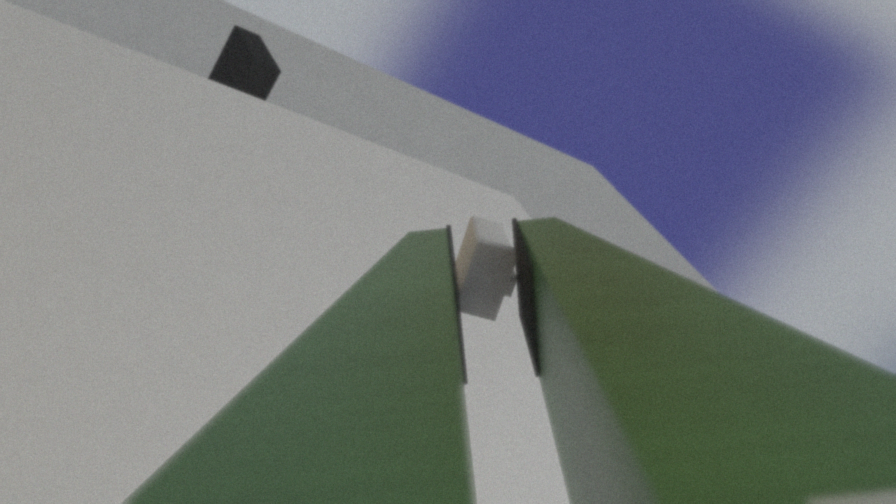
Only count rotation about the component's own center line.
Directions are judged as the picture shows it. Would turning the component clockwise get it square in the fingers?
No
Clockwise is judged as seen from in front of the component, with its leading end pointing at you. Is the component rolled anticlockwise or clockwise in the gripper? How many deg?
23° anticlockwise
